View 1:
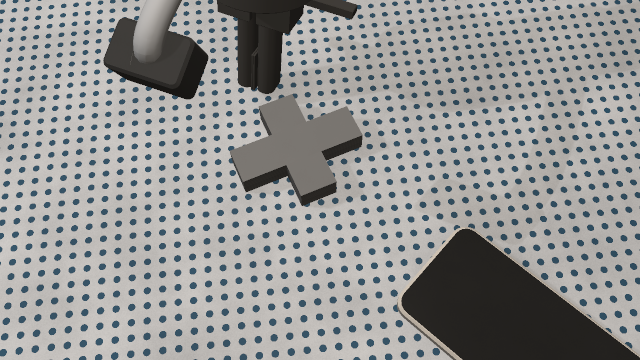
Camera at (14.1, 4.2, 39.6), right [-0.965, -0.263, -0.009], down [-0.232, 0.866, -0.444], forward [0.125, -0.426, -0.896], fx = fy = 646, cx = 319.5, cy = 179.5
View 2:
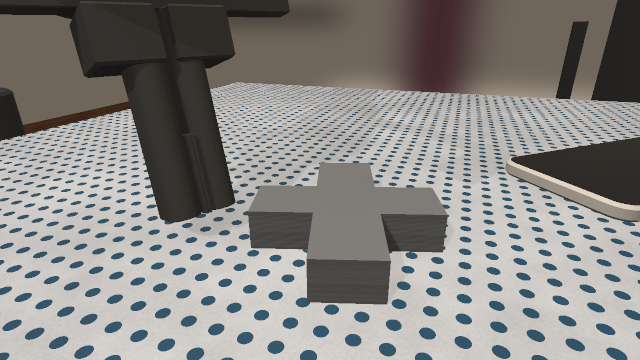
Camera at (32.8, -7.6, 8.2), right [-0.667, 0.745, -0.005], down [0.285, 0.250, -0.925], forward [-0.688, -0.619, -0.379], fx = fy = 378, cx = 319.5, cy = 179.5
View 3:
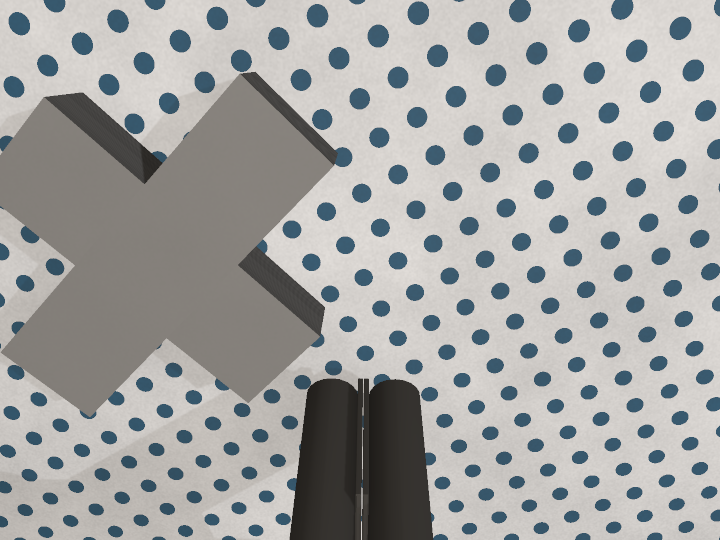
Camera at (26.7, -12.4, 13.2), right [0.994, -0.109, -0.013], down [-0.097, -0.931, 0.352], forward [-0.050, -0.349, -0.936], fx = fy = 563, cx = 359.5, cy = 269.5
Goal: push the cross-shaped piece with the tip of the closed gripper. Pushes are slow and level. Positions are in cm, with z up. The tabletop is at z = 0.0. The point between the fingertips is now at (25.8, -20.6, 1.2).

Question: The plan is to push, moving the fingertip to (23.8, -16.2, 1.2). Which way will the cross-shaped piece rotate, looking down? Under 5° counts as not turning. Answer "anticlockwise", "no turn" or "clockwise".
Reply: anticlockwise
